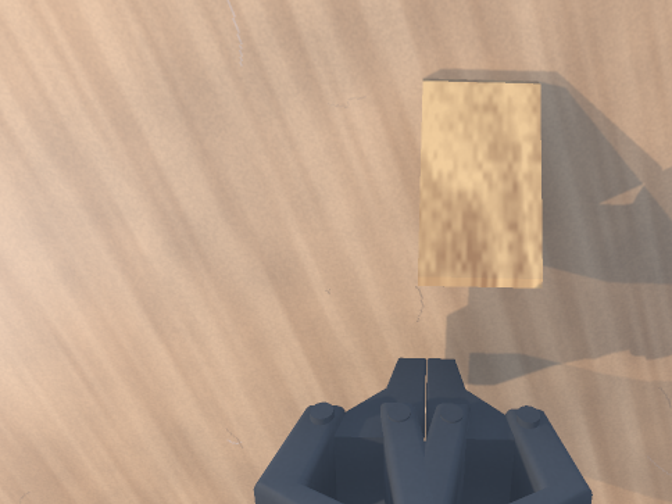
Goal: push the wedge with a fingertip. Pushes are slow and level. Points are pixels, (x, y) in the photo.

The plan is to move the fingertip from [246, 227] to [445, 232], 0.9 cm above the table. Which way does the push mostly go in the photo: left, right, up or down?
right

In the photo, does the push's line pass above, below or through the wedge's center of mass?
Below it

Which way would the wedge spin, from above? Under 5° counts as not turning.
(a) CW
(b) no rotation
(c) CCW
c
